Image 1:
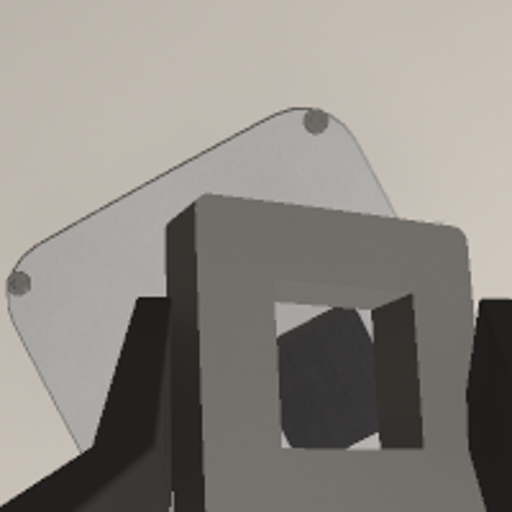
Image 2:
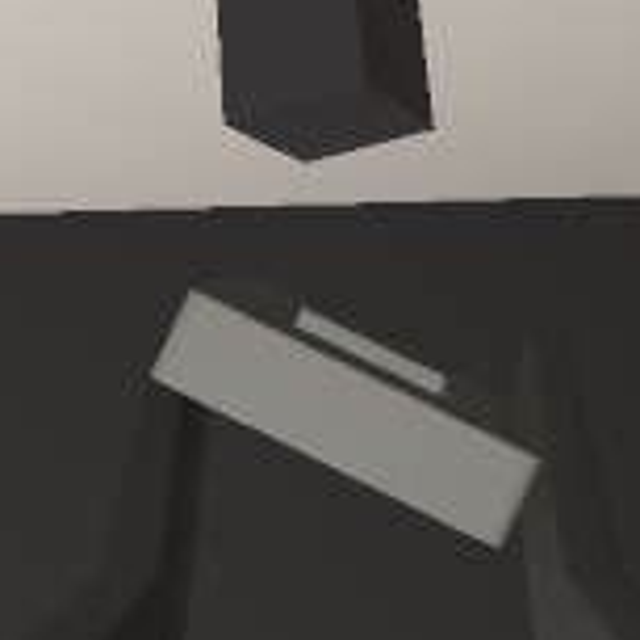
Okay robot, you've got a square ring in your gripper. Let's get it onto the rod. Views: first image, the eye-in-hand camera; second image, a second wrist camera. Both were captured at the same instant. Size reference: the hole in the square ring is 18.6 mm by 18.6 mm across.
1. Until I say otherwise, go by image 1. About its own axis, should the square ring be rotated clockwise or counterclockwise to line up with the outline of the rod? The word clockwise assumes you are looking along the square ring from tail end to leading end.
counterclockwise

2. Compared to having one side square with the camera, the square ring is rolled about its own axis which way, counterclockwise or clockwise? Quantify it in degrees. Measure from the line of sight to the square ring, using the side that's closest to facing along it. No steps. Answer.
clockwise, 19°

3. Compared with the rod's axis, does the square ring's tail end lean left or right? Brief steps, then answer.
Leading end at (310,380)
10 mm back along its center line: (354,365)
If it were straight, that would be at (309,389)
The difference has a component of 45.5 px right
At about 9.01 px/mm, that's 45.5 / 9.01 = 5.0 mm
Its tail end leans asin(5.0 / 10) = 30° that way, so its leading end points left
So: right

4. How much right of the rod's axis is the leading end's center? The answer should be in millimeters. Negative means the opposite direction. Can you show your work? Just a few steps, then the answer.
Leading end at (310,380), rod at (328,389)
Gap along the axis ≈ 25.0 mm
Pushed straight on, it lands at (314,363)
Its miss has a component of 15.1 px left
Scale that way ≈ 6.94 px/mm
Offset = 15.1 / 6.94 = 2.2 mm
So: -2.2

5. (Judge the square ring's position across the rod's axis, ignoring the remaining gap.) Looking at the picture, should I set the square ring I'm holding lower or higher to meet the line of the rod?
lower

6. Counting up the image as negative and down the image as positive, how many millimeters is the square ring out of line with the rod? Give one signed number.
-3.7 mm

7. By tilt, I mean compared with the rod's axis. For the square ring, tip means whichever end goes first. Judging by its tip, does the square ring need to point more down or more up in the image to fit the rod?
up

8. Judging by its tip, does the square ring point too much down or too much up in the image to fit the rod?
down
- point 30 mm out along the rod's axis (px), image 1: (328,416)
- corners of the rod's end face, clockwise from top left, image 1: (246,363), (355,306), (411,415), (302,470)
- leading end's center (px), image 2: (371,351)
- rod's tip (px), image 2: (331,127)
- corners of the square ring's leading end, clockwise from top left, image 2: (188,285), (244,272), (509,400), (545,459)
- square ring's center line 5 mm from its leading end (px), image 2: (351,393)
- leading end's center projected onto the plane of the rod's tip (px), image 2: (351,136)

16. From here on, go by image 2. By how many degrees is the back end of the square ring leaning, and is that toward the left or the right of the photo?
31°, toward the left.

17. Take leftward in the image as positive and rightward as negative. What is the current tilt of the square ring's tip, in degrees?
-31°

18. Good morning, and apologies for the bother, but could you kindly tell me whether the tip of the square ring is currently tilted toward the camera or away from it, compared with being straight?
Toward

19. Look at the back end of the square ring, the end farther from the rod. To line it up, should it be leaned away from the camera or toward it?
Toward it
